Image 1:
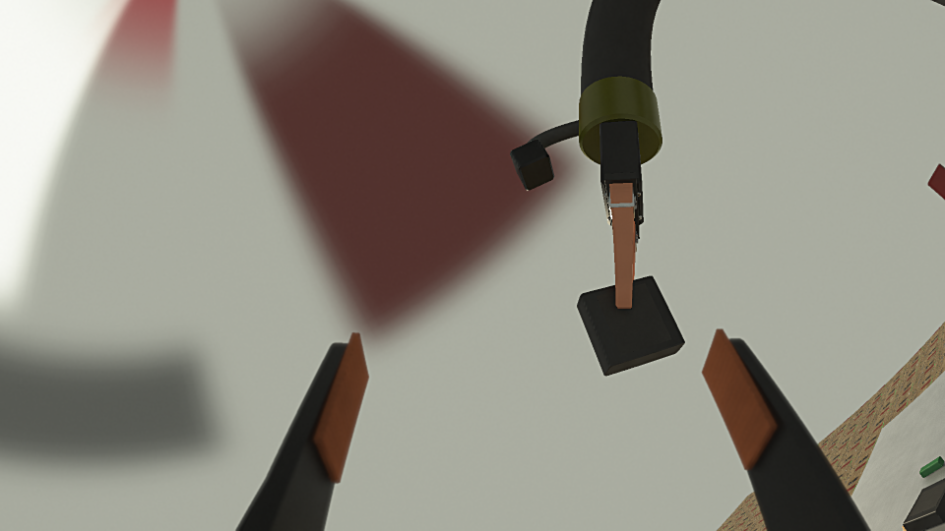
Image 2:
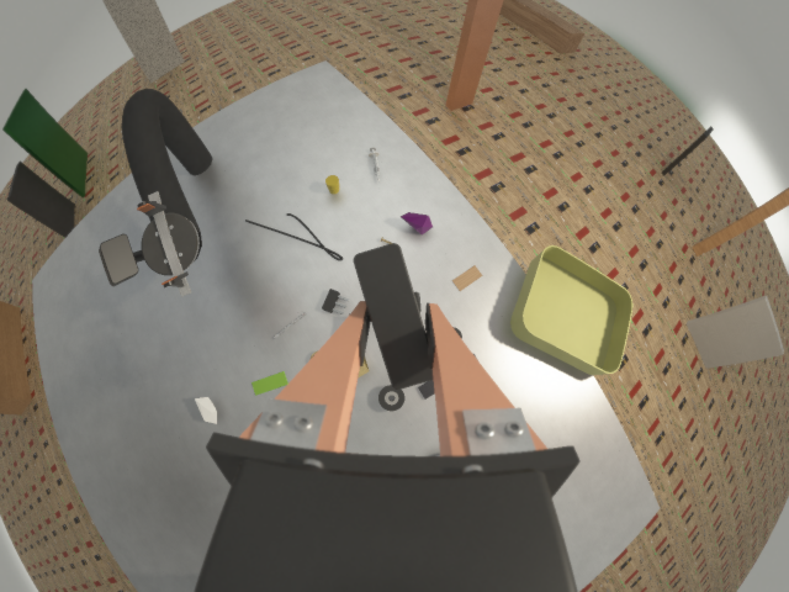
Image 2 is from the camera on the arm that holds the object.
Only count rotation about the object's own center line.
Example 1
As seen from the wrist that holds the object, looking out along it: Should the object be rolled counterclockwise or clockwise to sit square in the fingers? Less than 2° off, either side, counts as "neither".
clockwise
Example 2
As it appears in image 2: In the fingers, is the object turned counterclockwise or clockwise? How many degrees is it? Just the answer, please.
counterclockwise, 19°
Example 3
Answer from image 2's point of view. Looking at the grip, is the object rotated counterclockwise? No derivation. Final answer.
yes
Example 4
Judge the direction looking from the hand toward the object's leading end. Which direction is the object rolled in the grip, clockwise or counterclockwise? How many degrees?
counterclockwise, 19°
